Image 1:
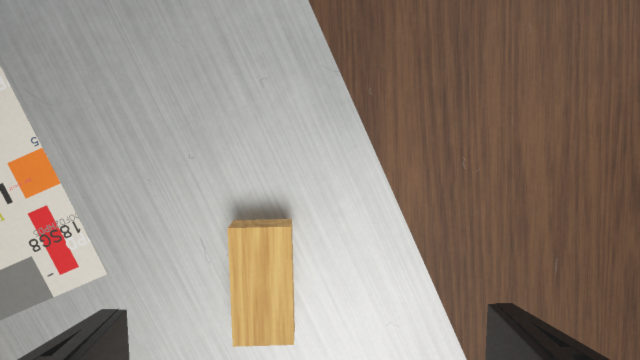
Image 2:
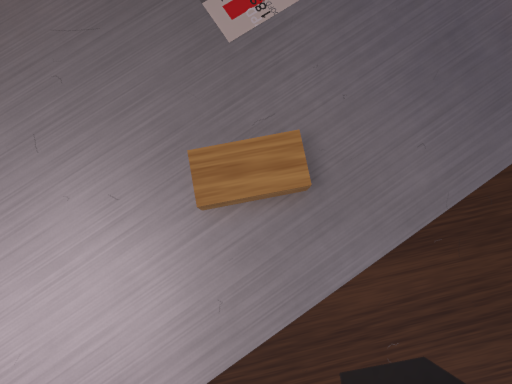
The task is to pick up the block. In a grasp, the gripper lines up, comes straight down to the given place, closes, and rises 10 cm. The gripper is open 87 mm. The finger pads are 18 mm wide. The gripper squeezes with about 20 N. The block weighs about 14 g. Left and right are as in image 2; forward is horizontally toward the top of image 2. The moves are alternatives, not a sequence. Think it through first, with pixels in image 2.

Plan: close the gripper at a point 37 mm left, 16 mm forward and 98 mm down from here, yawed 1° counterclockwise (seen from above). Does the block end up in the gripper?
Open fingertips: (203, 93) and (234, 264)
Their height above the table: 4 mm
Way in: clear.
The fingers overlap it by 12 mm from their tips.
Width at the pads: 26 mm
Once gripped, the pads press on it head-on.
Weight: about 14 g
Center of mass: (249, 171), 15 mm horizontally from the middle of where it's gripped
The pads can hold that.
Answer: Yes.

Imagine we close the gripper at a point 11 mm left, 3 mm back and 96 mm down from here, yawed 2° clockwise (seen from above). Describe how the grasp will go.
Open fingertips: (256, 126) and (283, 307)
Their height above the table: 6 mm
Way in: clear.
The fingers overlap it by 10 mm from their tips.
Width at the pads: 26 mm
Once gripped, the pads press on it head-on.
Weight: about 14 g
Center of mass: (249, 171), 7 mm horizontally from the middle of where it's gripped
The pads can hold that.
Answer: It's held firmly, and lifts cleanly.
